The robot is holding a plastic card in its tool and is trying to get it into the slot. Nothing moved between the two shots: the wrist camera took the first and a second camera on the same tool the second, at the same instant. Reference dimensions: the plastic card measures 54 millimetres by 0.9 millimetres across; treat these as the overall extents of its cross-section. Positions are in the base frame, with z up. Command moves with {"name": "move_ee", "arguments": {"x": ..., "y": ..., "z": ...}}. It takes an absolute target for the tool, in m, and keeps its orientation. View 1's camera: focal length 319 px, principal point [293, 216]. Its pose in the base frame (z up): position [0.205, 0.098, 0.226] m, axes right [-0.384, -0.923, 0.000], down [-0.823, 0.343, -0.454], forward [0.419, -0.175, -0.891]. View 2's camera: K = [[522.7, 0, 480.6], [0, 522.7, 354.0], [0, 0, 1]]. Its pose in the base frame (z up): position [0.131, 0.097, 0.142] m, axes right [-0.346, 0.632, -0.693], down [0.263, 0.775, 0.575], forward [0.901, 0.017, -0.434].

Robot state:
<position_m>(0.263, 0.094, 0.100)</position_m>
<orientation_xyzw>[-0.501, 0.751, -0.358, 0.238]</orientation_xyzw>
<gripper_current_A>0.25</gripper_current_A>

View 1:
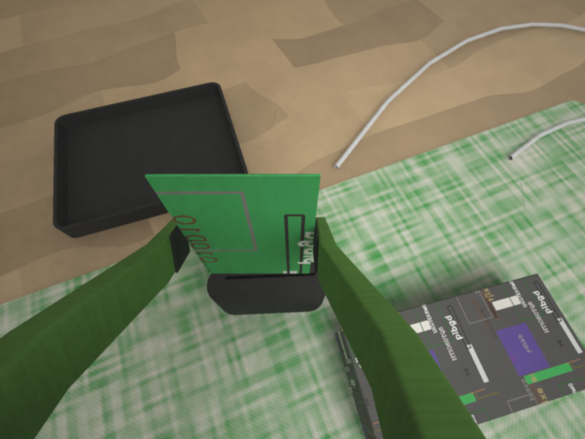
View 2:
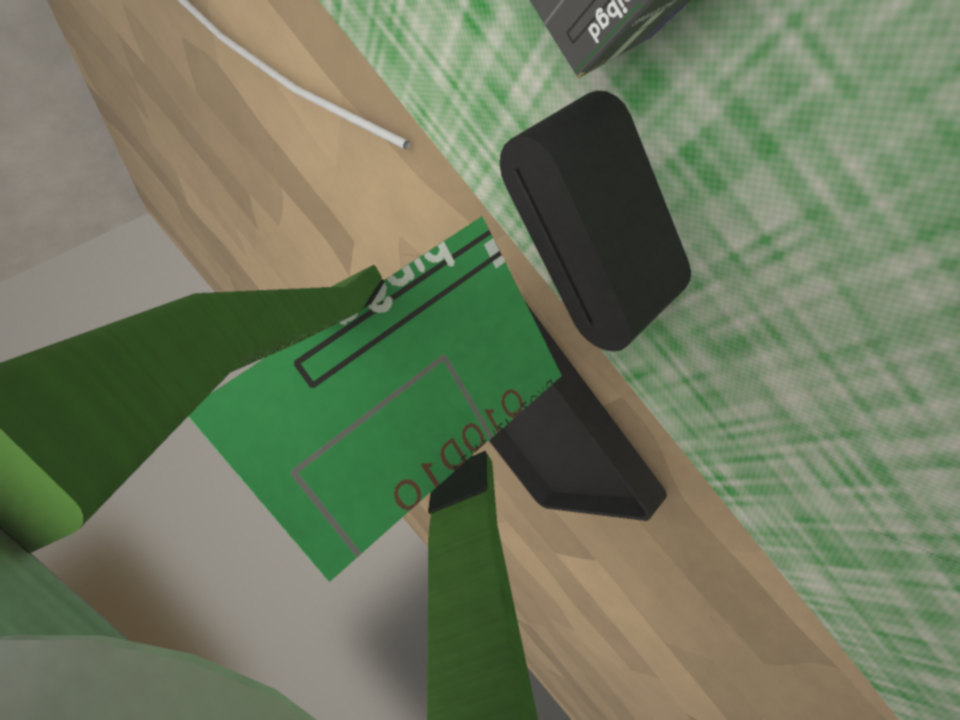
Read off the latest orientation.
[-0.501, 0.751, -0.358, 0.238]
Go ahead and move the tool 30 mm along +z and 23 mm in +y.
{"name": "move_ee", "arguments": {"x": 0.263, "y": 0.117, "z": 0.130}}
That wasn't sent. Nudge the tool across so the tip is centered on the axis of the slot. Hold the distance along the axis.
{"name": "move_ee", "arguments": {"x": 0.266, "y": 0.088, "z": 0.100}}
